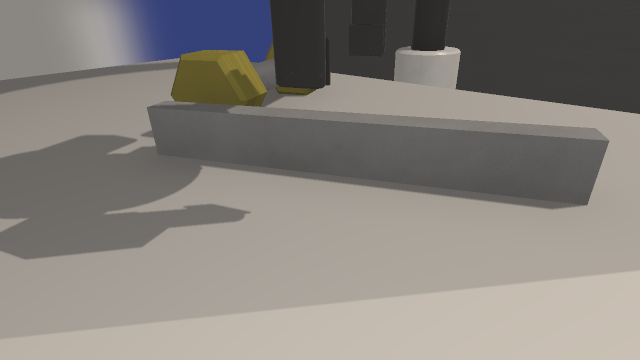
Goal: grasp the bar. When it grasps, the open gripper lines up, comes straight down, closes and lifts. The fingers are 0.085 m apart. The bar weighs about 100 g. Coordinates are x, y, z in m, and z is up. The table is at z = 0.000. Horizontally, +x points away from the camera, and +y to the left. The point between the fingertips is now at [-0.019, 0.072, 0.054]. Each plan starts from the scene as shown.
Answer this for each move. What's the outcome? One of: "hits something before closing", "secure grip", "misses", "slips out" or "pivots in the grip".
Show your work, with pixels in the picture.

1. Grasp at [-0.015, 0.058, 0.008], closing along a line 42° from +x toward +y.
Open fingertips: [315, 133] and [432, 173]
Their height above the table: 0.008 m
Way in: a finger hits the bar at [452, 124].
Answer: hits something before closing

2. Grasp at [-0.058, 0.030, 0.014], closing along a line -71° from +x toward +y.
Open fingertips: [352, 187] and [514, 156]
Their height above the table: 0.014 m
Way in: a finger hits the bar at [518, 124].
Answer: hits something before closing

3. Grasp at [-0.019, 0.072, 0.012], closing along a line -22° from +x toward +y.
Open fingertips: [310, 178] and [363, 124]
Their height above the table: 0.012 m
Way in: clear.
The fingers overlap it by 0.018 m from their tips.
Width at the pads: 0.017 m
Once gripped, the pads press on it head-on.
Weight: about 100 g
Center of mass: [338, 143], 0.001 m horizontally from the middle of where it's gripped
The pads can hold that.
Answer: secure grip

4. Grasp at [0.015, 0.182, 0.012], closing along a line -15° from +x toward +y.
Open fingertips: [116, 156] and [202, 113]
Their height above the table: 0.012 m
Way in: a finger hits the dumbbell at [192, 52].
Answer: hits something before closing
